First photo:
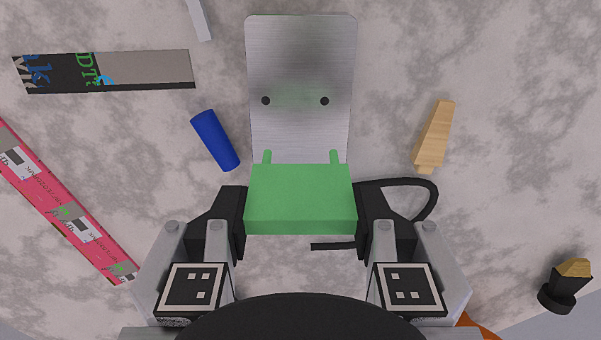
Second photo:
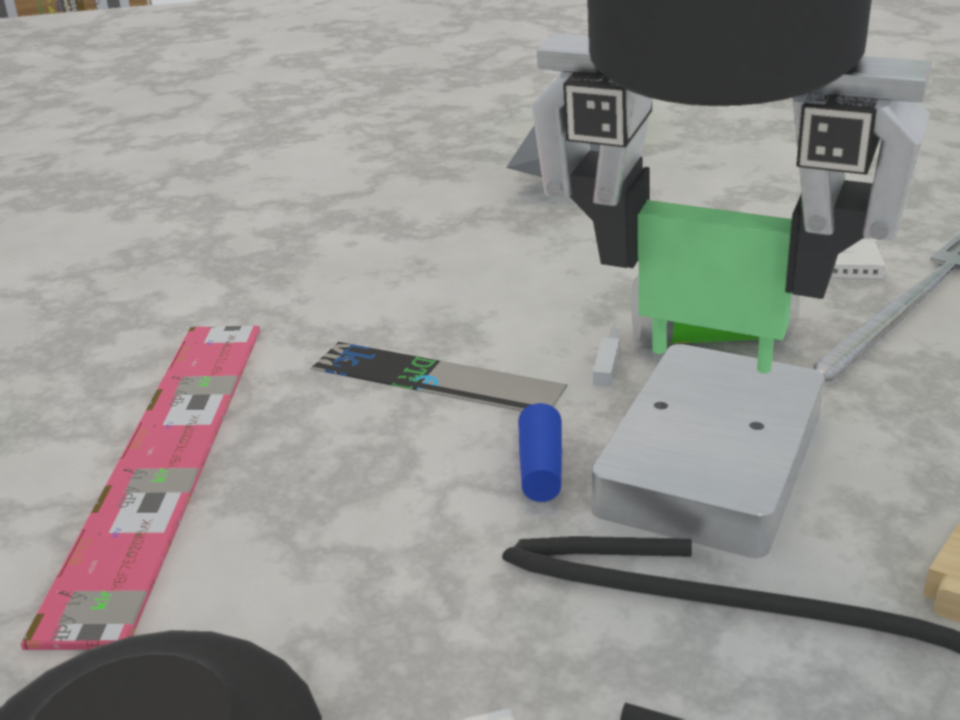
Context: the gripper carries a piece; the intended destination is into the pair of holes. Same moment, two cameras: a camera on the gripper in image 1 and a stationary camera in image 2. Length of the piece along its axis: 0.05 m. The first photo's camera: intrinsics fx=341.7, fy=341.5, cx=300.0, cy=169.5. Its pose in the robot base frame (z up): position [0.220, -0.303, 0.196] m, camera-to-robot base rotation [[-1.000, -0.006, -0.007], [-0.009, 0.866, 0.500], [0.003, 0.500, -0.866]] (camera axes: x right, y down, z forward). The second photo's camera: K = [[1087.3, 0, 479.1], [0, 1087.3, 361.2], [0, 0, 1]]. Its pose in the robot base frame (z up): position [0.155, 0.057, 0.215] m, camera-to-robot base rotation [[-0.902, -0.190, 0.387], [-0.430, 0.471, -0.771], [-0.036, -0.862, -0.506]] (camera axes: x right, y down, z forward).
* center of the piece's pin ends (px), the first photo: [300, 151]
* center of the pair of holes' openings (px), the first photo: [295, 100]
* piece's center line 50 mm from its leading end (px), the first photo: [300, 227]
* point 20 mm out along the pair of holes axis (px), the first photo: [294, 114]
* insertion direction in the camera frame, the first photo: [0.00, -0.50, 0.87]
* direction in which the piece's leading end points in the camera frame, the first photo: [0.00, -0.61, 0.79]
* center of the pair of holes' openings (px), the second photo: [708, 415]
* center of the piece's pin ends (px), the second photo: [710, 360]
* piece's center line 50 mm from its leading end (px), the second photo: [717, 216]
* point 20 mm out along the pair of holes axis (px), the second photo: [712, 363]
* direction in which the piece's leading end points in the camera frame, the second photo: [0.09, 0.79, 0.60]
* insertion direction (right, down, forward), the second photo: [0.04, 0.86, 0.51]
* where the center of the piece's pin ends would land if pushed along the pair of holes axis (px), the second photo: [703, 442]
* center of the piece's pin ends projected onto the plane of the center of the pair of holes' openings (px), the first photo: [300, 127]
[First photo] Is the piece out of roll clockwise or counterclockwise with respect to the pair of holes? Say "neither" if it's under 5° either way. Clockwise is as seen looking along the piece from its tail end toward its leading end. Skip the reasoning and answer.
neither
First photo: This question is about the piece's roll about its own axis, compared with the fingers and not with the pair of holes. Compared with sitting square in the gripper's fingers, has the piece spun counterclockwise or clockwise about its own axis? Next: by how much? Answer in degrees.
0.0°
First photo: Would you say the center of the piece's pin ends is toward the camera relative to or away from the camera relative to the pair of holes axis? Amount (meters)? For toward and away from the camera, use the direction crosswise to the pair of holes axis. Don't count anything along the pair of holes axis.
away, 0.016 m
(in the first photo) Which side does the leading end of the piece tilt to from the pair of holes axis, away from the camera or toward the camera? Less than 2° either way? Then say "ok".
toward
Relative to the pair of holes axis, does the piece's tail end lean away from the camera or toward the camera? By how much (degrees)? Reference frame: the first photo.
away, 7.5°
